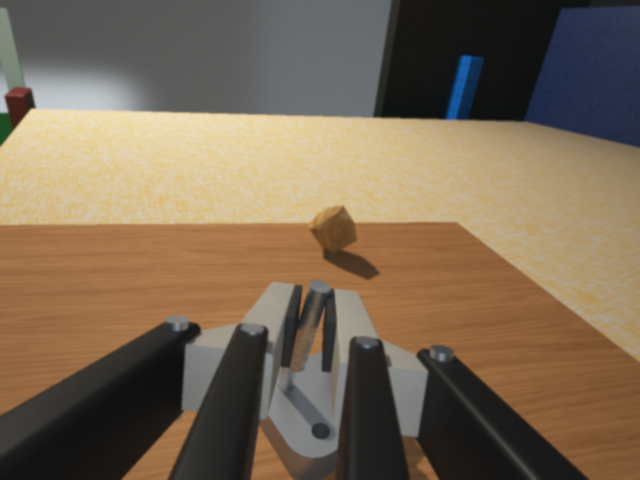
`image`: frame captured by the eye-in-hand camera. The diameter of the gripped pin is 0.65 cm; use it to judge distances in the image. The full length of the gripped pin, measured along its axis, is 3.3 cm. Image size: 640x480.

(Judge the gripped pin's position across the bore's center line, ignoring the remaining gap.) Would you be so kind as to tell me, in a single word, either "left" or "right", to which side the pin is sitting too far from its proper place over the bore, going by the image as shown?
left
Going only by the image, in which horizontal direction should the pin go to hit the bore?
Rightward
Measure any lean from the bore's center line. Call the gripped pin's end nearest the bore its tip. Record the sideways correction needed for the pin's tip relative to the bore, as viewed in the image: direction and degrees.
Right, 8°
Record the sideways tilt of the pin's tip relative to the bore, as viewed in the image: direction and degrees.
Left, 8°
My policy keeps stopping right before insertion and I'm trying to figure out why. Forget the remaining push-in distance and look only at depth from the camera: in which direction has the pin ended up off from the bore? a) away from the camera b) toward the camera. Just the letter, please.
a
